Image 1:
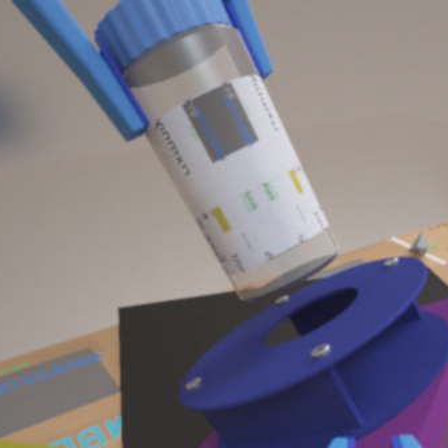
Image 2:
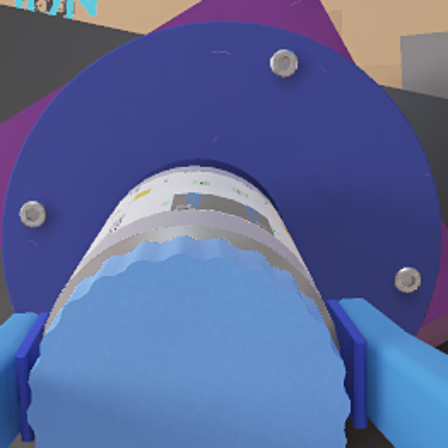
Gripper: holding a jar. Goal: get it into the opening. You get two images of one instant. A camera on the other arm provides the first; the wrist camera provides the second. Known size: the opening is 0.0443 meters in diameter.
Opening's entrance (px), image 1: [309, 315]
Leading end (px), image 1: [291, 277]
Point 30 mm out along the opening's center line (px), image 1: [271, 246]
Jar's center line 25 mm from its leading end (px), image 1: [259, 215]
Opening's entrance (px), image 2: [197, 247]
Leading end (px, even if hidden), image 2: [195, 258]
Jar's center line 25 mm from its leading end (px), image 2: [193, 285]
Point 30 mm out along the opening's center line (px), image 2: [200, 273]
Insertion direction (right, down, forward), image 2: [0.01, -0.17, 0.99]
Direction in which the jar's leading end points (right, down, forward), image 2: [0.04, -0.19, 0.98]
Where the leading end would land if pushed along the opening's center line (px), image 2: [193, 245]
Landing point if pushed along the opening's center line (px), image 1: [311, 313]

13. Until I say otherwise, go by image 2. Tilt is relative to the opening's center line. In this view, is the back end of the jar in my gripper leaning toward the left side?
Yes

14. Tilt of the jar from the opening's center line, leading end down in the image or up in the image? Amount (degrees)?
1° up
